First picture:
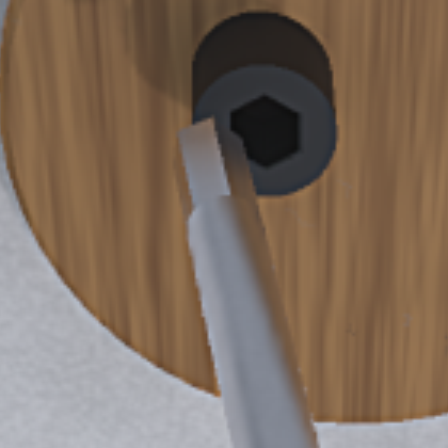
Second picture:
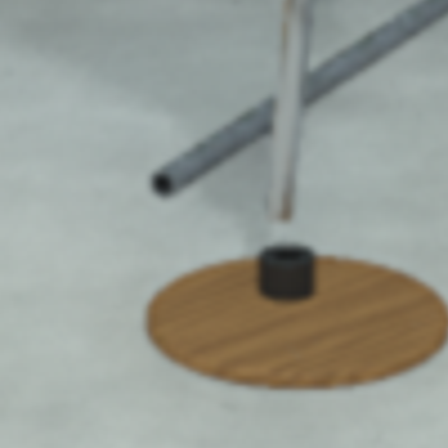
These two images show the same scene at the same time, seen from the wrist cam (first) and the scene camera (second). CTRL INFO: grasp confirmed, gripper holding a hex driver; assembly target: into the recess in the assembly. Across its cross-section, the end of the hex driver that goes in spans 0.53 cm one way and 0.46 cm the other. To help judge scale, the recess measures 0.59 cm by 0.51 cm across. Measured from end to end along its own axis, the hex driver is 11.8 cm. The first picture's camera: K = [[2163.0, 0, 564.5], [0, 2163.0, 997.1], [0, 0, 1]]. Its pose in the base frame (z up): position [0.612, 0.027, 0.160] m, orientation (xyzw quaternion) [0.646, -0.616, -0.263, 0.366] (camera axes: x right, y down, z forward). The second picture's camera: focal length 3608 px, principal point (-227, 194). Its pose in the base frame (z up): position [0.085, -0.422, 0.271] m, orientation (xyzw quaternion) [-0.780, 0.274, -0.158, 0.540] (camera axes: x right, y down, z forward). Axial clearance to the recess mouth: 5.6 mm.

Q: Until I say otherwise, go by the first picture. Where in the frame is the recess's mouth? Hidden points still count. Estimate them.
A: (265, 133)
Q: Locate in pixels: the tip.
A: (206, 149)
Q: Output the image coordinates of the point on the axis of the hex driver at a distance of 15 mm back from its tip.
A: (235, 273)
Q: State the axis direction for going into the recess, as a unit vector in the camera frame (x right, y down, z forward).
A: [-0.11, -0.80, 0.59]
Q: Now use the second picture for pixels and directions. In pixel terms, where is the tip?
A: (278, 217)
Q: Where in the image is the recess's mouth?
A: (287, 254)
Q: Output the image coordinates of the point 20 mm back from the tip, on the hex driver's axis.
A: (288, 120)
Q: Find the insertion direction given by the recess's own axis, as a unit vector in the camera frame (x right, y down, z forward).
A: [0.05, 0.93, 0.37]
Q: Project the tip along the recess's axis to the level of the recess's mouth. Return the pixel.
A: (278, 245)
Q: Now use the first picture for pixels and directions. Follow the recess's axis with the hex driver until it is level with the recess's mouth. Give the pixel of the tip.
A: (205, 105)
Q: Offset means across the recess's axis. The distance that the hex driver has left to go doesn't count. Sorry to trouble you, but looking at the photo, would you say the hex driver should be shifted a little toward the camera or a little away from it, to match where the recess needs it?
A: away
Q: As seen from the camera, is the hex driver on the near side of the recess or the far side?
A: near
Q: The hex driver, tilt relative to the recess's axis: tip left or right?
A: Left
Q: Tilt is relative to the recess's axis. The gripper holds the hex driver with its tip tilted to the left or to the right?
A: The tip is tilted to the left.
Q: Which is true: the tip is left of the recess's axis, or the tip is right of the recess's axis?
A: Left
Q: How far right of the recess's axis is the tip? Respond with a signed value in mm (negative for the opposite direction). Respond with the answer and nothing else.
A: -4.3
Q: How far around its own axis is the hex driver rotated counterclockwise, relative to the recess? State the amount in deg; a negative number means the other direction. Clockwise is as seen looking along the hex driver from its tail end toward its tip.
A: -9.0
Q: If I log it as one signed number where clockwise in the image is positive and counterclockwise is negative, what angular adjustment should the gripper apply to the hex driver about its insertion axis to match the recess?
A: -9.0°
